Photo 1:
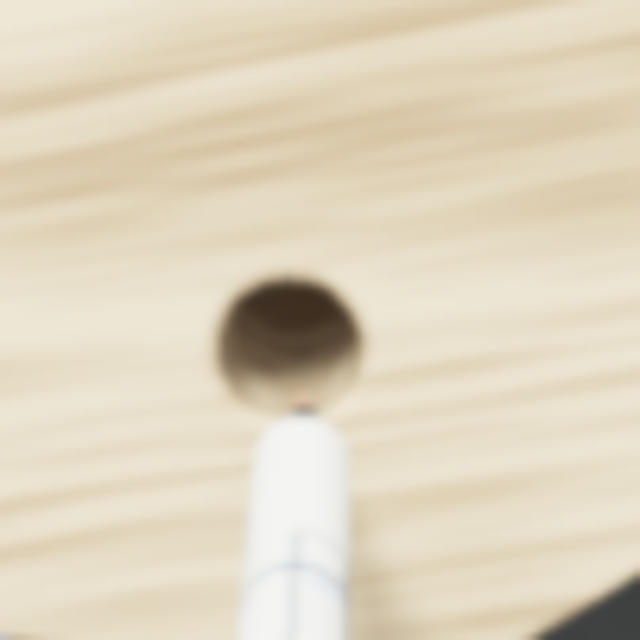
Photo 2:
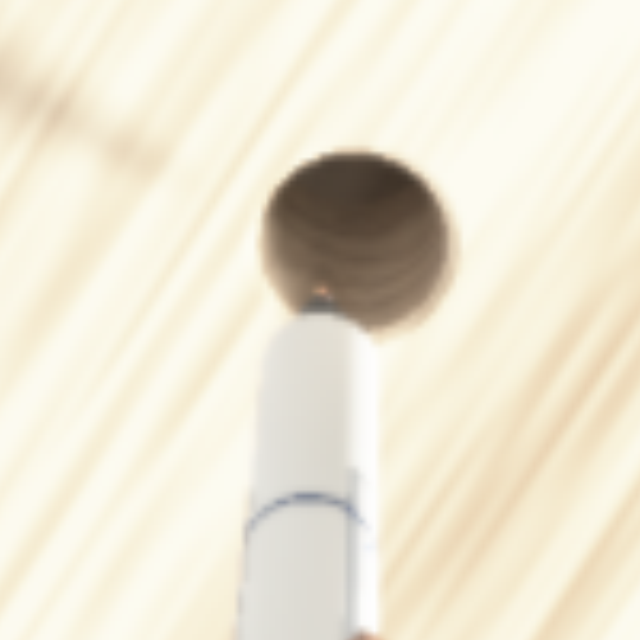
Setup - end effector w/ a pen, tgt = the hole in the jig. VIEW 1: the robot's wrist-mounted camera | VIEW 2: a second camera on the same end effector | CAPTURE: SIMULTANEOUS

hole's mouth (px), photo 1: (289, 352)
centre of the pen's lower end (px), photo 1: (304, 400)
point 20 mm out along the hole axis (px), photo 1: (285, 427)
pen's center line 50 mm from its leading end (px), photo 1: (294, 634)
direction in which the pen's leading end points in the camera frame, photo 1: [0.00, -0.23, 0.97]
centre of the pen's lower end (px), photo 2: (322, 292)
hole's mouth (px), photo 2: (352, 245)
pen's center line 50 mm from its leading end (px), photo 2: (307, 585)
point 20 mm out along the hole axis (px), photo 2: (349, 340)
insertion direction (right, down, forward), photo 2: [0.00, -0.23, 0.97]
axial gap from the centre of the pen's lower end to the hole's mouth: 9.5 mm
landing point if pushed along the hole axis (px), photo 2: (325, 249)
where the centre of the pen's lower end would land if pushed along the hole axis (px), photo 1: (306, 366)
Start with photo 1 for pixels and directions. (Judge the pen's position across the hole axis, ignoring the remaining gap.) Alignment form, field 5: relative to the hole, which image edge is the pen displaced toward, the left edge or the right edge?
Right edge
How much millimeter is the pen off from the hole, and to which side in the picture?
1.5 mm to the right
